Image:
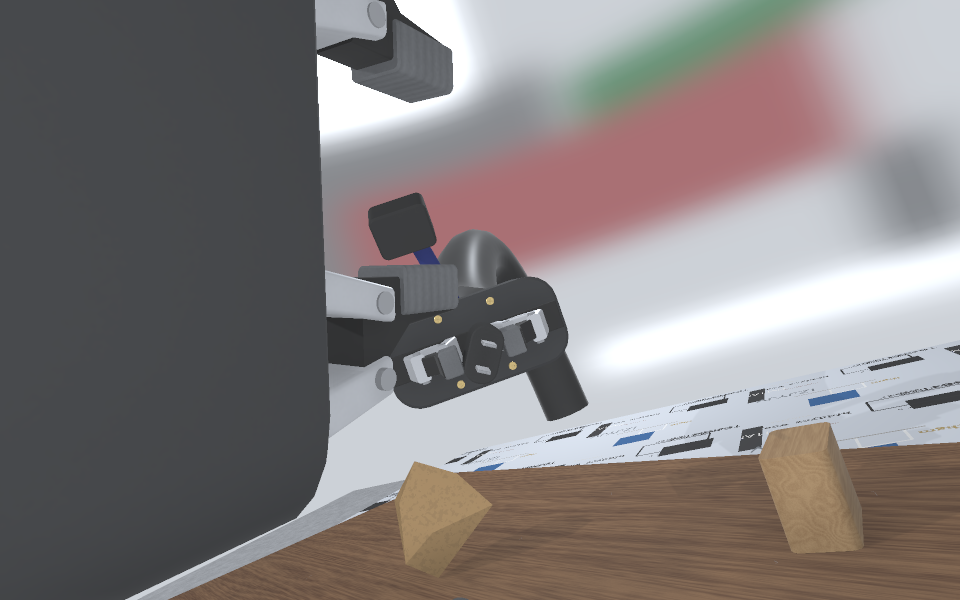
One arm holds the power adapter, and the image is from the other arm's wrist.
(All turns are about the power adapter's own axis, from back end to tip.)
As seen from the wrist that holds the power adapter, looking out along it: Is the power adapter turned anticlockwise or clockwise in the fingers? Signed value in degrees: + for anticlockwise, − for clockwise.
+32
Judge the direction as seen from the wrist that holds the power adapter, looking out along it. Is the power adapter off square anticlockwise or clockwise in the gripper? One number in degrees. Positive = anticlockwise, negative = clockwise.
+32
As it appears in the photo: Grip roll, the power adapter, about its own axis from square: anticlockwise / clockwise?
clockwise
